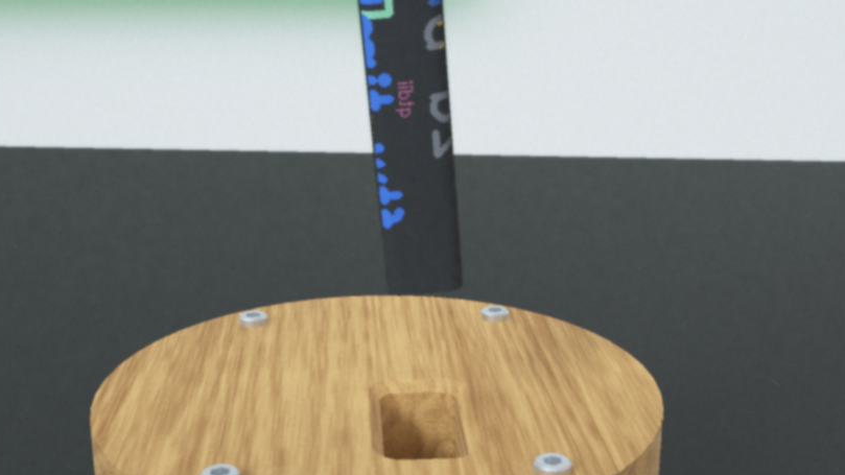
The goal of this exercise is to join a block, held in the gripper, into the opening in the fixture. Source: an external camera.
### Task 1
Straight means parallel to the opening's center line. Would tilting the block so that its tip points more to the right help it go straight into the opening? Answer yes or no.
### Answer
no

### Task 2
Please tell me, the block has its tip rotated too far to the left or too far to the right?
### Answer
Too far to the right.

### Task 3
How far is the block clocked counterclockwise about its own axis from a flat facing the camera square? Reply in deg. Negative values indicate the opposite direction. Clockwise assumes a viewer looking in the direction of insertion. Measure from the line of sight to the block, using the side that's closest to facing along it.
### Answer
2

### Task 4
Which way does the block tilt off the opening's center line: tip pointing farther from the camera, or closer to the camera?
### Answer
farther

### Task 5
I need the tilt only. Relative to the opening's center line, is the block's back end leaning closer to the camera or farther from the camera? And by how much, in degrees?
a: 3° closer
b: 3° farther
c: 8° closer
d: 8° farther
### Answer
c

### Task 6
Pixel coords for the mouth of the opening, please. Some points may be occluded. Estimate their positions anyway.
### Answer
(422, 415)

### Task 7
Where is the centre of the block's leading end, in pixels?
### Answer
(420, 258)

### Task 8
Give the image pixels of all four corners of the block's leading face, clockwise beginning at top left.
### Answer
(380, 230), (448, 223), (464, 289), (387, 297)

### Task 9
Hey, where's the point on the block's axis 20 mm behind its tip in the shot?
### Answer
(410, 144)

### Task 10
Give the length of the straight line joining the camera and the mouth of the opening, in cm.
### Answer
20.1 cm

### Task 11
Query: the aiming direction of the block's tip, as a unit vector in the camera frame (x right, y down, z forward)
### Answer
[0.07, 0.90, 0.42]

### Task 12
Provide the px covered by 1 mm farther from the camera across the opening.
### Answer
2.4

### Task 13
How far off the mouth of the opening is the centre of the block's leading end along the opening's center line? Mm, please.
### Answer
28.7 mm

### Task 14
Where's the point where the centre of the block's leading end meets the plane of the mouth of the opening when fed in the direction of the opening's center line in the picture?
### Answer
(419, 415)
